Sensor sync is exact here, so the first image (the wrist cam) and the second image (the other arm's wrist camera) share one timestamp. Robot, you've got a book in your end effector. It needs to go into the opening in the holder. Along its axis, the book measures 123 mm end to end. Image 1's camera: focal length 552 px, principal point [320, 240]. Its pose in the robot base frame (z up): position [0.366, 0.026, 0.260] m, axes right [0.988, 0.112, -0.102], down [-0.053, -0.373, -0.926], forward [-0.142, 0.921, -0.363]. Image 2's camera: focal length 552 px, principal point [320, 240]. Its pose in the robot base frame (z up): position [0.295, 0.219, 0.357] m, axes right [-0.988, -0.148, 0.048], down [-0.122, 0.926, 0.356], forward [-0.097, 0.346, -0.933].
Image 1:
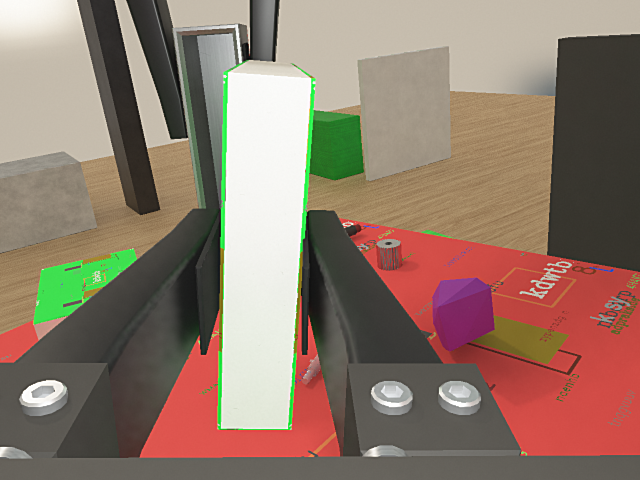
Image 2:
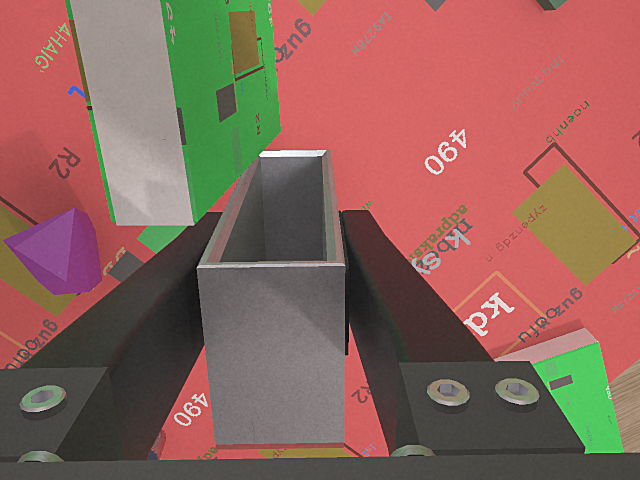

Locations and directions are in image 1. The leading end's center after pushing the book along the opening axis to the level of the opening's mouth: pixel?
[265, 164]

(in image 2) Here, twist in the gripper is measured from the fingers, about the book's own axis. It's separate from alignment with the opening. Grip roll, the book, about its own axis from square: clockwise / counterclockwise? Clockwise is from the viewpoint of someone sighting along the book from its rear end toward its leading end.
Clockwise

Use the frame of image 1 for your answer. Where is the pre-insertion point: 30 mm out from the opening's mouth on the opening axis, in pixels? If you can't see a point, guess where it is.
[210, 156]

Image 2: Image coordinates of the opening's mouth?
[284, 189]

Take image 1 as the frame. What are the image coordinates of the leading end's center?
[265, 165]

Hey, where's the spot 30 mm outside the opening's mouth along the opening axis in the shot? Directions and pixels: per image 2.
[279, 70]

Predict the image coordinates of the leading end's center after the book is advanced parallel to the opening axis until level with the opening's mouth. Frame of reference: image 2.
[218, 179]

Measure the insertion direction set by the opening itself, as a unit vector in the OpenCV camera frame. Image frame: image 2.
[0.01, 0.93, 0.37]

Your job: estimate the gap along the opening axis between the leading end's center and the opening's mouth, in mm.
3.2 mm

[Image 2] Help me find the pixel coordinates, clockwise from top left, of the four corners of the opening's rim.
[260, 152], [321, 151], [327, 257], [216, 258]

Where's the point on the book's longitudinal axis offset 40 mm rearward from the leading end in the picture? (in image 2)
[198, 12]

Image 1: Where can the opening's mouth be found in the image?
[220, 142]

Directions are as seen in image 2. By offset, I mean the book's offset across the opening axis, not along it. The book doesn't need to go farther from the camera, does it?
No, it doesn't.

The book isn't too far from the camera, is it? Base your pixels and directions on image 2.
Yes, it is.

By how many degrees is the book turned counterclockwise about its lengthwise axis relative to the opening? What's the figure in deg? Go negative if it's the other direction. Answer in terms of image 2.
-8

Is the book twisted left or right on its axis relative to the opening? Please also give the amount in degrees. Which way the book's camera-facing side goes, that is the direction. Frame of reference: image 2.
Left, 8°

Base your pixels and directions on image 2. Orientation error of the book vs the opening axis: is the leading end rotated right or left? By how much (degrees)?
Right, 2°

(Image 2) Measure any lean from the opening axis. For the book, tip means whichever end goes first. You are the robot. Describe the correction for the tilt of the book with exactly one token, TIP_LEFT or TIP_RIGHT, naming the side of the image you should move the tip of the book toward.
TIP_LEFT

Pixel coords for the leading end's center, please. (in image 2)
[217, 168]

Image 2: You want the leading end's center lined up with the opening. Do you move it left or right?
Right

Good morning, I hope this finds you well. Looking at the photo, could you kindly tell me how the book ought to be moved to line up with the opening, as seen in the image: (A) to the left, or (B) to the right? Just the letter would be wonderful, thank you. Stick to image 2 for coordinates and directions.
B
